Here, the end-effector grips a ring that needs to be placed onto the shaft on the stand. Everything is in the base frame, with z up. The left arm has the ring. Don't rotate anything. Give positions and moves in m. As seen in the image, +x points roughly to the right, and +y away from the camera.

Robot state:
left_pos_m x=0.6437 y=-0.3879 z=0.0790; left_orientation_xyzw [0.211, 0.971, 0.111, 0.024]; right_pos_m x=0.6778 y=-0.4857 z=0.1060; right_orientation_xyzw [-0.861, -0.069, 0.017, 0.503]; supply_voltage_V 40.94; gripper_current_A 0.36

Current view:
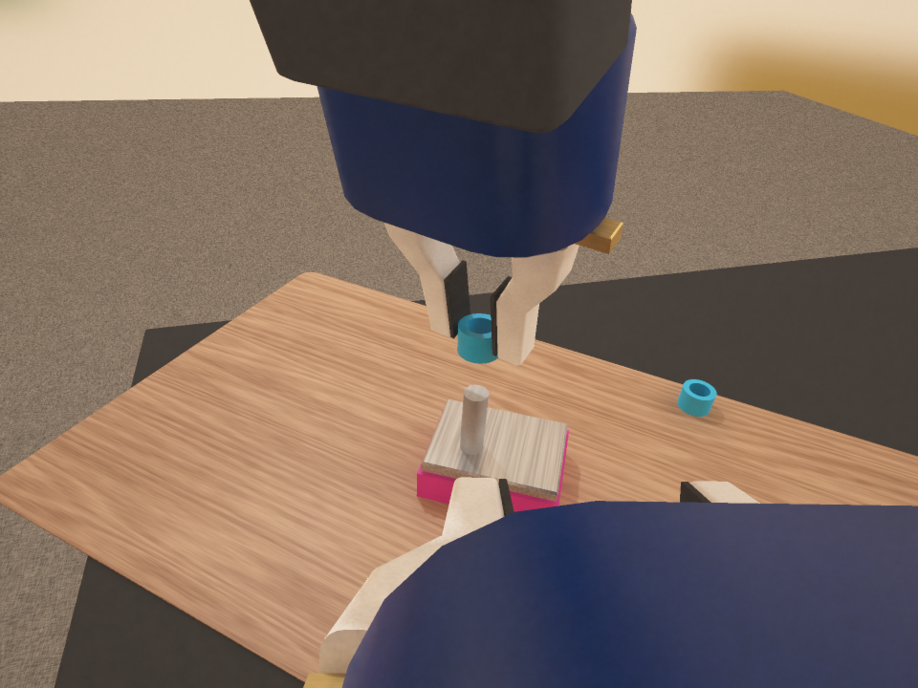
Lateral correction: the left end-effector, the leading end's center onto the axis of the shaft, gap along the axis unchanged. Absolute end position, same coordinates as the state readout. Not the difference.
x=0.6442 y=-0.3896 z=0.0790
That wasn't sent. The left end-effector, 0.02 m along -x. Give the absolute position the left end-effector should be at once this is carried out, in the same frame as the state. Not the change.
x=0.6237 y=-0.3879 z=0.0790
